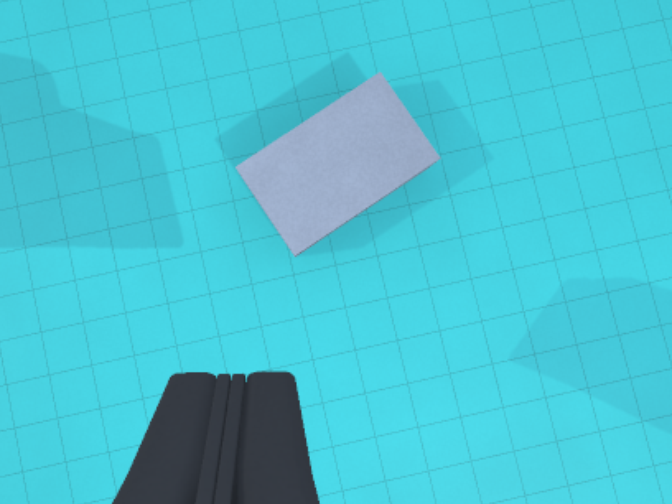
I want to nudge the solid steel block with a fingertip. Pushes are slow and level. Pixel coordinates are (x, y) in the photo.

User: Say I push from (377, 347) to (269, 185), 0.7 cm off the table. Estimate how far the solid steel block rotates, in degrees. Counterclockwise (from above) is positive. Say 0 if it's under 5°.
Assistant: -54
